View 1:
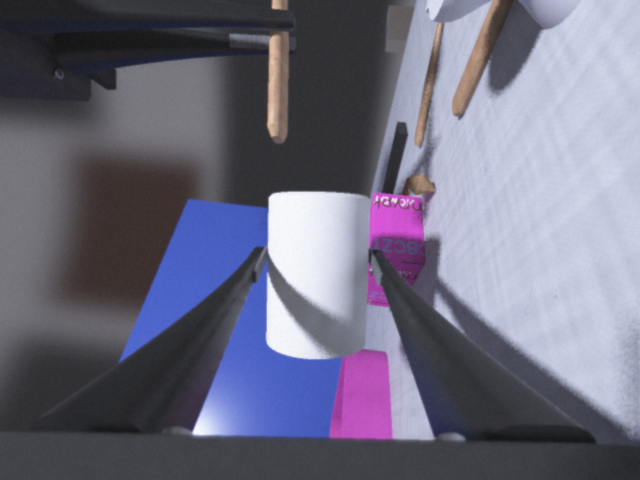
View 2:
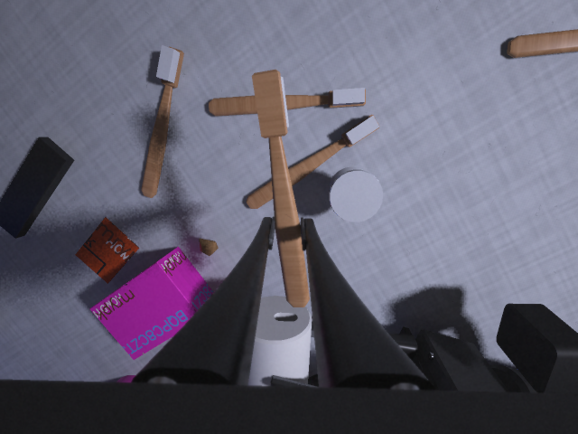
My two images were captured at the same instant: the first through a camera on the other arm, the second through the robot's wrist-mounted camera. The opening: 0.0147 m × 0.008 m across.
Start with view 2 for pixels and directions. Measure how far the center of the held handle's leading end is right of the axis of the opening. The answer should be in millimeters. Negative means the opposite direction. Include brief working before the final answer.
Leading end at [298, 305], opening at [285, 317]
Gap along the axis ≈ 21.2 mm
Pushed straight in, it lands at [297, 337]
Its miss has a component of 12.3 px right
Scale that way ≈ 1.7 px/mm
Offset = 12.3 / 1.7 = 7.2 mm
Answer: 7.2

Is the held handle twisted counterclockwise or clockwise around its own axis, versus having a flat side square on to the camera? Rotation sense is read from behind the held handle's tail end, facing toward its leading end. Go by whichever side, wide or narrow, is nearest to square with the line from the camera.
clockwise

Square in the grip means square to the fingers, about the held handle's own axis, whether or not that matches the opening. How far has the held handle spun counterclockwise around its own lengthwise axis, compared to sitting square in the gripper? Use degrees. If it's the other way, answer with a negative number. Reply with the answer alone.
-12

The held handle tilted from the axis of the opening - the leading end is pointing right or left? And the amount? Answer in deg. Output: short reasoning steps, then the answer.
Leading end at [298, 305]
50 mm back along its center line: [286, 218]
If it were straight, that would be at [302, 217]
The difference has a component of 16.3 px left
At about 2.08 px/mm, that's 16.3 / 2.08 = 7.8 mm
Its tail end leans asin(7.8 / 50) = 9° that way, so its leading end points right
Answer: 9° right

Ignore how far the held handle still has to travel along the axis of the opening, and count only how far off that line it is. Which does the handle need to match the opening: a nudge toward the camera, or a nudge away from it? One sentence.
It needs a nudge away from the camera.

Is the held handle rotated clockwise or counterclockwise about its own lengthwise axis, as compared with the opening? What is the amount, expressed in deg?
9° clockwise

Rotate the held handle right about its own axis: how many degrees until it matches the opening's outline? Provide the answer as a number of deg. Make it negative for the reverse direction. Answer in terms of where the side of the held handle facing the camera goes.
9

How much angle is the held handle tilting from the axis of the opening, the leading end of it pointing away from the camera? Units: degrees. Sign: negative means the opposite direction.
1

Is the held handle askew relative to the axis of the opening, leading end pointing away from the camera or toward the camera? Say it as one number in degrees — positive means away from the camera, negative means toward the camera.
1

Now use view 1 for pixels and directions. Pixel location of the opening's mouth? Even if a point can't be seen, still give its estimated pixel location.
[318, 195]

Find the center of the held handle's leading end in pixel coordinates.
[277, 139]

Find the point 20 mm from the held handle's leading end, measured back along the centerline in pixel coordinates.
[278, 93]

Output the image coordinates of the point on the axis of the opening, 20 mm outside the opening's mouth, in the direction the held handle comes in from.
[319, 148]

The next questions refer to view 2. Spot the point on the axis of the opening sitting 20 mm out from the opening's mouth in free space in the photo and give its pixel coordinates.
[286, 288]

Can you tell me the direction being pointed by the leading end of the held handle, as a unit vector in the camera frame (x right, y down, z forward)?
[0.13, 0.93, 0.33]

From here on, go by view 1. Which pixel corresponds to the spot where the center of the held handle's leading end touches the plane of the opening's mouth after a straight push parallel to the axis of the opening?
[276, 192]

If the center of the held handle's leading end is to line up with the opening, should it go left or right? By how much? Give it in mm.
17.5 mm right

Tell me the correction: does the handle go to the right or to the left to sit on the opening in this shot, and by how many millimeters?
To the right, 17.5 millimeters
